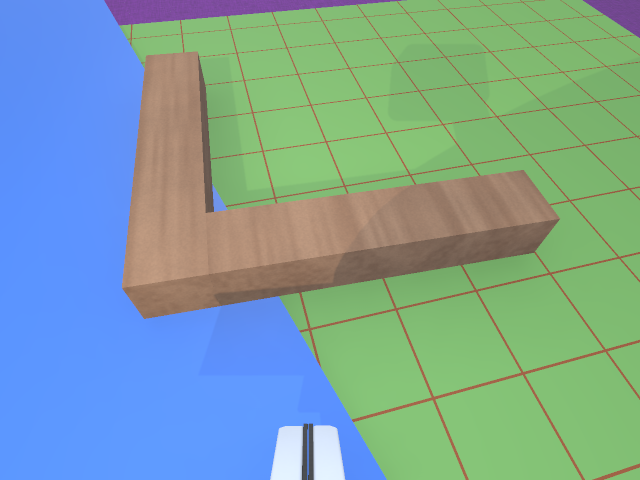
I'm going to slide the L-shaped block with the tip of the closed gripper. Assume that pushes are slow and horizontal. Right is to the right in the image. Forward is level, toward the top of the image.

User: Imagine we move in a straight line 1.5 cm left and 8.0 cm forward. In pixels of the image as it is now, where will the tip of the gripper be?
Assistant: (271, 201)

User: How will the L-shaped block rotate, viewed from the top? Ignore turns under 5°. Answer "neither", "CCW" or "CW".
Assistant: neither

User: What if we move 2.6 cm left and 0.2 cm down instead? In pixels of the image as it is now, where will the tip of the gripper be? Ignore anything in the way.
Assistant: (207, 437)

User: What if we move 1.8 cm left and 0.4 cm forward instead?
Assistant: (237, 419)

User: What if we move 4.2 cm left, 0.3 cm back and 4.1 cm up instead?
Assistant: (48, 401)
